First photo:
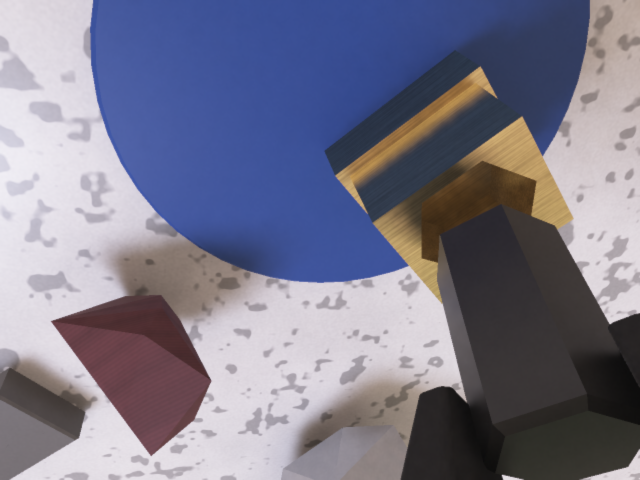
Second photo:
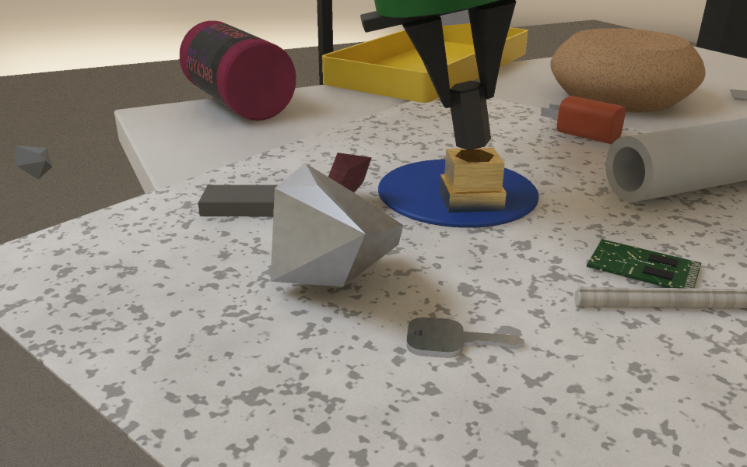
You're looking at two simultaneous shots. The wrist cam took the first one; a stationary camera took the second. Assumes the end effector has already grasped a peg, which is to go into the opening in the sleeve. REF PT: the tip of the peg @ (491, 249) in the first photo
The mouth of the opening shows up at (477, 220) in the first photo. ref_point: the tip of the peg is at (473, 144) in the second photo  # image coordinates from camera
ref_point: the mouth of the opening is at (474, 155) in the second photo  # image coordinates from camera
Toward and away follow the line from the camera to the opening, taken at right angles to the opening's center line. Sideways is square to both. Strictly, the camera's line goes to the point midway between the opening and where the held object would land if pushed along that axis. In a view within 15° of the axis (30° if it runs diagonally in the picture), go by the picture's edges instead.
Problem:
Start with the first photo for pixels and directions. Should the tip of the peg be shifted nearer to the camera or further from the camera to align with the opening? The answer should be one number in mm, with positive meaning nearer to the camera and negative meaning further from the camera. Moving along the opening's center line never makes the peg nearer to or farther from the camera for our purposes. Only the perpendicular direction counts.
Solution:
0
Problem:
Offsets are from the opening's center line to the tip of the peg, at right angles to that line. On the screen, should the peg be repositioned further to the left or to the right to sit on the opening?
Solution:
It should be repositioned further to the right.
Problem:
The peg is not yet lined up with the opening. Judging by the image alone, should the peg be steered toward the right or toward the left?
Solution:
Toward the right
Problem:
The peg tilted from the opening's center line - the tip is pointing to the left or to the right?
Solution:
Right
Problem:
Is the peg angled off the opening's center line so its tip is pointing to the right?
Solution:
Yes
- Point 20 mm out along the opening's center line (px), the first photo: (540, 298)
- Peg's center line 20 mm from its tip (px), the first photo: (531, 353)
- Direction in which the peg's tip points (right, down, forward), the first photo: [0.00, -0.66, 0.76]
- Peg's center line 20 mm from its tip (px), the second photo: (469, 109)
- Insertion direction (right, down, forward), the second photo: [-0.01, 0.88, 0.47]
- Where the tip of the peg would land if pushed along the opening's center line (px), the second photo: (472, 155)
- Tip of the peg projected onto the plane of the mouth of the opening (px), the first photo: (472, 225)
